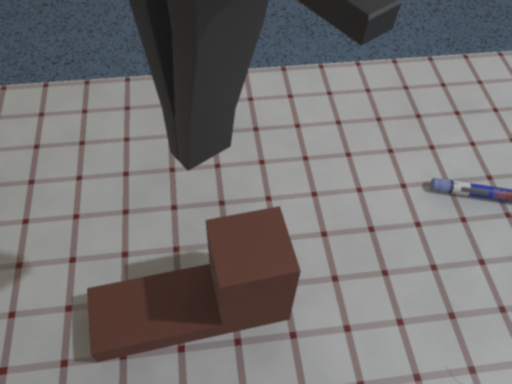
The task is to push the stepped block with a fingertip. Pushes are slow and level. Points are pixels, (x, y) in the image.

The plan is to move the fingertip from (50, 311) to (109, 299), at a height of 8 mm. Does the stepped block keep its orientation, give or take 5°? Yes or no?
Yes
